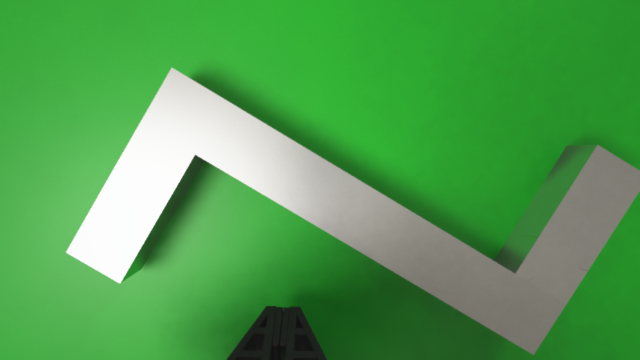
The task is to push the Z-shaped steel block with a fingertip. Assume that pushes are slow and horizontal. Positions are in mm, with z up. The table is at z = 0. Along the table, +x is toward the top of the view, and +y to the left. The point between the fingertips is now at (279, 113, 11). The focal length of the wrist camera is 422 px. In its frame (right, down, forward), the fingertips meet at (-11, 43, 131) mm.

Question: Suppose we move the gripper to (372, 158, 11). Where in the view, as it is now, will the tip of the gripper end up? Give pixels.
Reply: (131, 13)

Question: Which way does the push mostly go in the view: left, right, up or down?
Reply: up

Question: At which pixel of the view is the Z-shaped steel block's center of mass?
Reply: (354, 211)

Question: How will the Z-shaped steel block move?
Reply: It slides, and turns clockwise by about 20° (seen from above).

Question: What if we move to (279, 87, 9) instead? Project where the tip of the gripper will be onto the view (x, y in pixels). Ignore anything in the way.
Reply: (367, 315)

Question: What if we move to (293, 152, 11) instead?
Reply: (156, 273)

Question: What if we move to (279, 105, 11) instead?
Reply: (308, 317)

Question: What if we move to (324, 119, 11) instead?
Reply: (262, 173)
